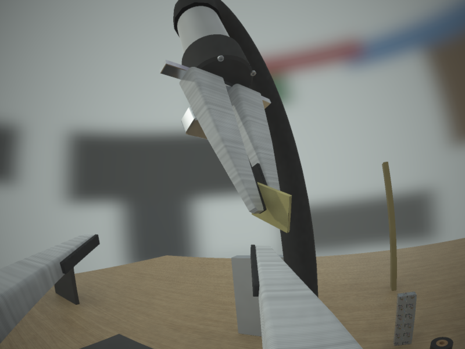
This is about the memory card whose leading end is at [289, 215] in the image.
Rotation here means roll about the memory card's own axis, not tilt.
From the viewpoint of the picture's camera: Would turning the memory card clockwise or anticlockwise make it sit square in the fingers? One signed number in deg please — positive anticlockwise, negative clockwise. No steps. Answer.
-20
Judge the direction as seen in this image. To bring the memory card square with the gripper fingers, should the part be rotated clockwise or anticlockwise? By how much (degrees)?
clockwise, 20°
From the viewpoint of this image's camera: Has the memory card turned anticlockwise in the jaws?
yes
